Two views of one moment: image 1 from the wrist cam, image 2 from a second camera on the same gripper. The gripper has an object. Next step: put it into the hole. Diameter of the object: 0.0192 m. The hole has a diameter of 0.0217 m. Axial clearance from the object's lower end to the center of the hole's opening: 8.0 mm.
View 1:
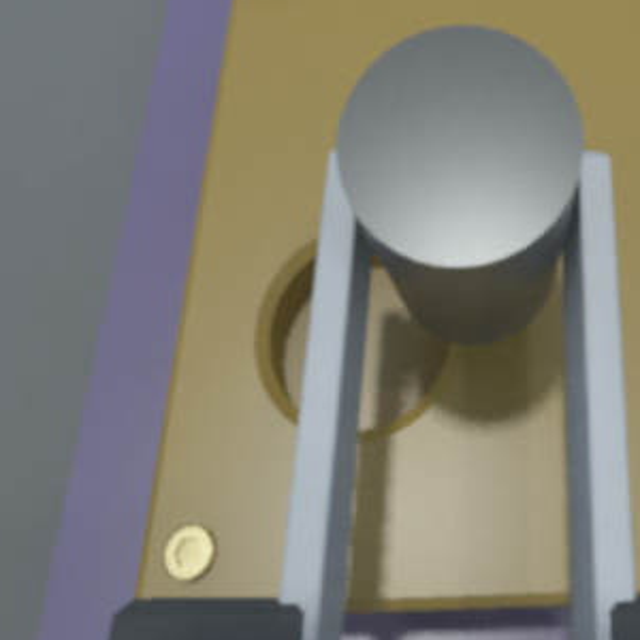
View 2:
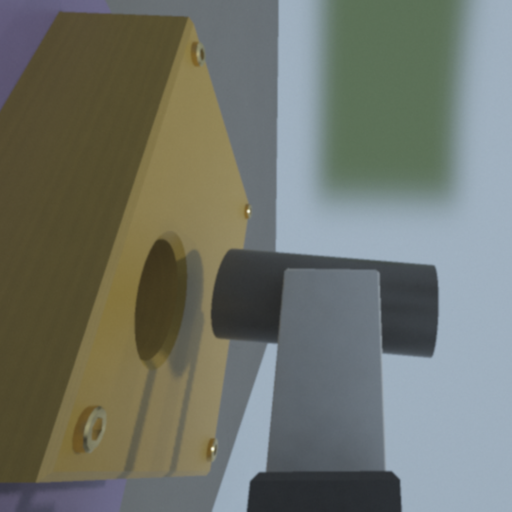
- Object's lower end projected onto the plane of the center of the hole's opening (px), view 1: (474, 276)
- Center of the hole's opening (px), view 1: (360, 327)
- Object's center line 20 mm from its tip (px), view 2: (317, 300)
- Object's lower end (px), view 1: (475, 256)
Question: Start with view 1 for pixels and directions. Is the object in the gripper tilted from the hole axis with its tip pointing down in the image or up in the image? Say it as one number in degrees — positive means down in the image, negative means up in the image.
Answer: -5
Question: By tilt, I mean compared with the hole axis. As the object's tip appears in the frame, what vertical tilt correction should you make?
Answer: Tip tilted down
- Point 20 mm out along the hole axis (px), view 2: (272, 298)
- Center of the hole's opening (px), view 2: (164, 297)
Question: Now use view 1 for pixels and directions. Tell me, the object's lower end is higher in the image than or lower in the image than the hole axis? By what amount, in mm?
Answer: 6 mm higher
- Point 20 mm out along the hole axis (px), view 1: (344, 280)
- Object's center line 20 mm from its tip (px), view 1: (470, 215)
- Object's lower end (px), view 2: (227, 292)
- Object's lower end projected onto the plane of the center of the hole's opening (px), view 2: (190, 291)
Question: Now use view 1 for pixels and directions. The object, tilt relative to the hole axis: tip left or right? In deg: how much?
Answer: 2° right
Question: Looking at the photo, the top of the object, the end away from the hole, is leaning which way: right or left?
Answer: left
